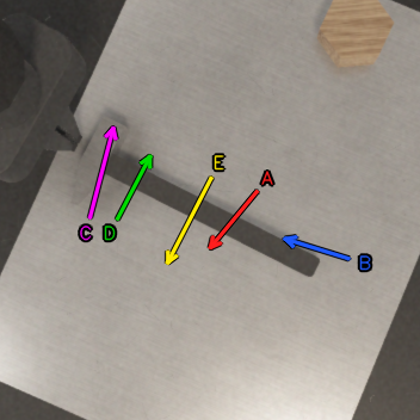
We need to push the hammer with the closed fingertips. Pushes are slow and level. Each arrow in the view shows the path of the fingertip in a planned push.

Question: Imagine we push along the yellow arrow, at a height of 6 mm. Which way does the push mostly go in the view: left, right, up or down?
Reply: down

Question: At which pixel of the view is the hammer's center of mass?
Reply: (116, 164)

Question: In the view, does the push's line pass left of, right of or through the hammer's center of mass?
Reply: Right of it

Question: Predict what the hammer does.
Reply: It slides, and turns clockwise by about 40° (seen from above).
